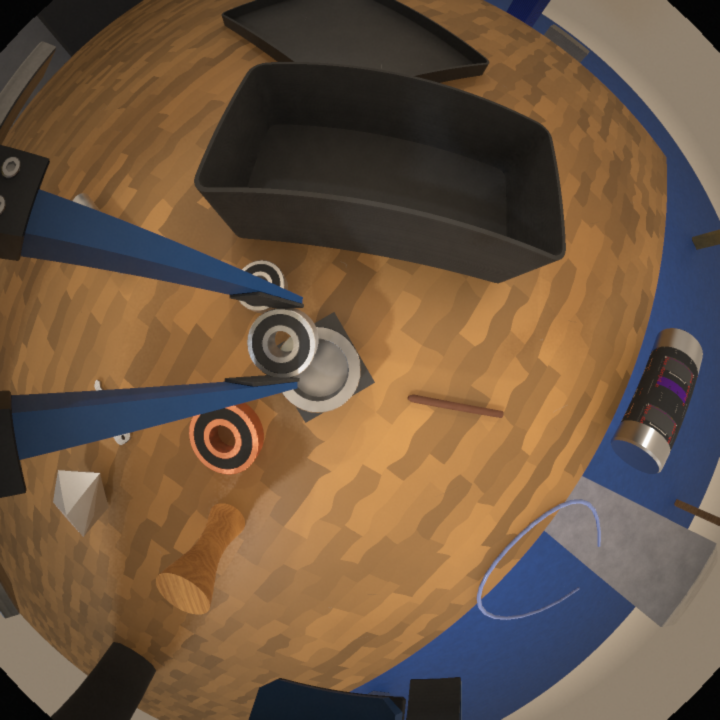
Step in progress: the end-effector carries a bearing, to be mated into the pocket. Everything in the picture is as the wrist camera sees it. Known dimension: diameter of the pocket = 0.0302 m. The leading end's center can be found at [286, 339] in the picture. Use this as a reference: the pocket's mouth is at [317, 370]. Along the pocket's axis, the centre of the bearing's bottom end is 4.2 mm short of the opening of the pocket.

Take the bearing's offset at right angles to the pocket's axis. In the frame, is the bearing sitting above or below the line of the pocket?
Above

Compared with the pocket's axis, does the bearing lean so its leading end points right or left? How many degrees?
right, 2°

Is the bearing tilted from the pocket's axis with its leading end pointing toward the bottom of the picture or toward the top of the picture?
up

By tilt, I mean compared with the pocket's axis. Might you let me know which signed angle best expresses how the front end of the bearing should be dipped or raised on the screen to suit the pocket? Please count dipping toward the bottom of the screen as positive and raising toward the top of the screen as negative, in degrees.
+11°

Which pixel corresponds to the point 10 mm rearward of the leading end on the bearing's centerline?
[282, 342]

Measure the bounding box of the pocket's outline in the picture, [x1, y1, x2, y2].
[286, 338, 348, 401]

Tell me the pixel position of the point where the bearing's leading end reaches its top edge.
[285, 307]

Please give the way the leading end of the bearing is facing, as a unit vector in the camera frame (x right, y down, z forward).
[-0.05, -0.21, 0.98]

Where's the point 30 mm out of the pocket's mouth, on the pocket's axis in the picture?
[312, 375]

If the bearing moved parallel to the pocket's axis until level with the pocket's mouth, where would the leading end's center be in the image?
[288, 339]

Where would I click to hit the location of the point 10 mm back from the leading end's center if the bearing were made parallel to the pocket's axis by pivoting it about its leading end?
[282, 338]
